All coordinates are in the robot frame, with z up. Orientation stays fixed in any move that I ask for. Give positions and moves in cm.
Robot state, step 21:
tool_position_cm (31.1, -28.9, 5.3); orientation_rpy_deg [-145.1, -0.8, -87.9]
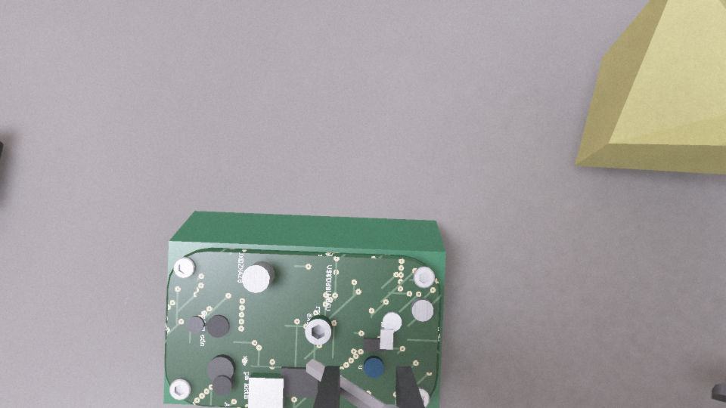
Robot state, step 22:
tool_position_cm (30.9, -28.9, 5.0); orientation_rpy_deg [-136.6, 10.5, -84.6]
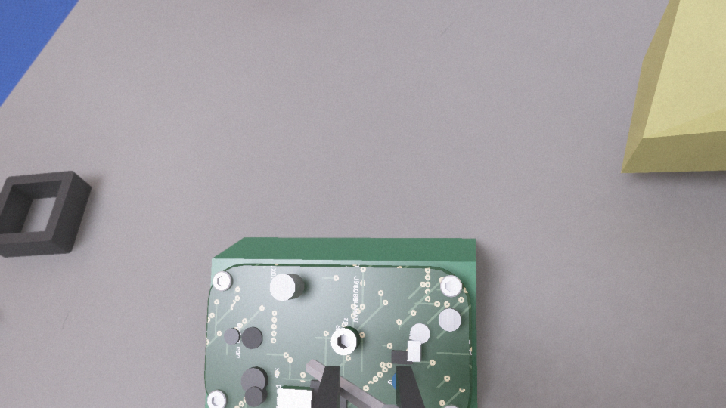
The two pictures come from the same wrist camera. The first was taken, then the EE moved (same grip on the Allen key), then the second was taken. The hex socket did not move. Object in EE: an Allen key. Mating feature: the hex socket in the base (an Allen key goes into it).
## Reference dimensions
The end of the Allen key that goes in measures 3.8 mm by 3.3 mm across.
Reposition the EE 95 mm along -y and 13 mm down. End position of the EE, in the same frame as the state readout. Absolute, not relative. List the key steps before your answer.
Now at (30.9, -28.9, 5.0)
Move by (0.0, -9.5, -1.3)
x: 30.9 + 0.0 = 30.9
y: -28.9 - 9.5 = -38.4
z: 5.0 - 1.3 = 3.7
So: (30.9, -38.4, 3.7)
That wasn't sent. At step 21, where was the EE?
(31.1, -28.9, 5.3)
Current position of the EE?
(30.9, -28.9, 5.0)
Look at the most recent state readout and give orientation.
[-136.6, 10.5, -84.6]
